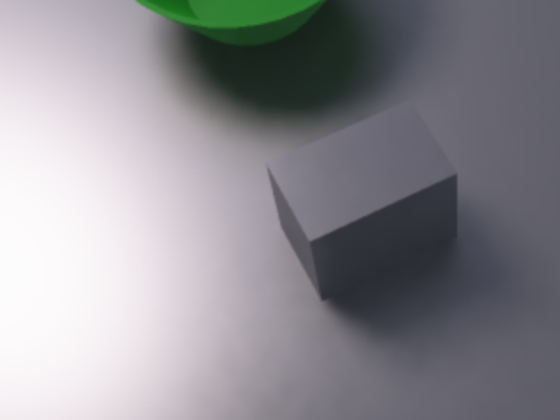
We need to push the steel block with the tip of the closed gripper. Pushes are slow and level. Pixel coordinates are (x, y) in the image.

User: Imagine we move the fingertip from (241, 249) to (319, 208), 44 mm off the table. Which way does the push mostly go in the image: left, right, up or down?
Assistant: right

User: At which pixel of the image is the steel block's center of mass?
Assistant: (365, 201)

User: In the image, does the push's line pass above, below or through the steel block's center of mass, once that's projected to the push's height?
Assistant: Through it

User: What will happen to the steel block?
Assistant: It slides along with almost no turn.
